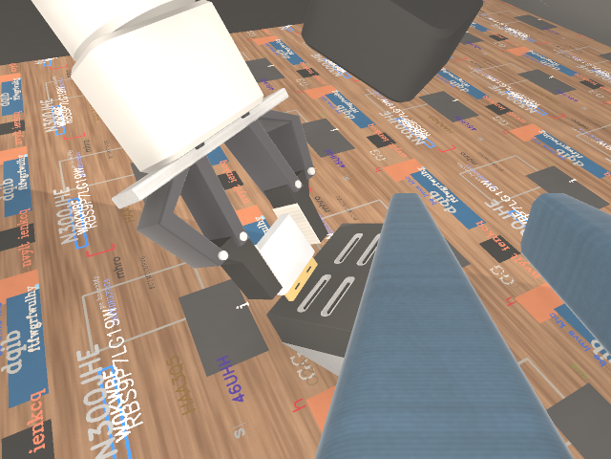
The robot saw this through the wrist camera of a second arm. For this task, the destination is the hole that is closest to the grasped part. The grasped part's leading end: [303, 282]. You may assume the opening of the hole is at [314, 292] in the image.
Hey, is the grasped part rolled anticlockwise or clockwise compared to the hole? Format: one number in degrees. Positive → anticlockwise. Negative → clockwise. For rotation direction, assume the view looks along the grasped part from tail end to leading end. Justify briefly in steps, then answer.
Across its leading end, its midline runs from [290, 301] to [315, 263]
Matched to the hole, that would run from [290, 301] to [315, 263]
So it's rolled about 0°
Final answer: 0
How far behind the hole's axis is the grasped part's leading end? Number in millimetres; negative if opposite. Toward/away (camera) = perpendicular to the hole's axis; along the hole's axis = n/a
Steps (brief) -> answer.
Leading end at [303, 282], hole at [314, 292]
Gap along the axis ≈ 8.1 mm
Pushed straight in, it lands at [308, 291]
Its miss has a component of 3.2 px away from the viewer
Scale that way ≈ 0.94 px/mm
Offset = 3.2 / 0.94 = 3.4 mm
Final answer: 3.4
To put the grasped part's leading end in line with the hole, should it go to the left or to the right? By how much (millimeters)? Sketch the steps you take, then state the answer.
Leading end at [303, 282], hole at [314, 292]
Gap along the axis ≈ 8.1 mm
Pushed straight in, it lands at [308, 291]
Its miss has a component of 5.1 px to the left
Scale that way ≈ 1.64 px/mm
Offset = 5.1 / 1.64 = 3.1 mm
Final answer: 3.1 mm right
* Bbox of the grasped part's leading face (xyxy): [289, 263, 317, 301]
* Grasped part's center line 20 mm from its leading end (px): [286, 258]
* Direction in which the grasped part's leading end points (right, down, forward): [0.50, 0.74, 0.46]
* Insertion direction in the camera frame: [0.38, 0.80, 0.46]
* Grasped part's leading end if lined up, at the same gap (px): [309, 282]
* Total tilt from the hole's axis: 8 deg
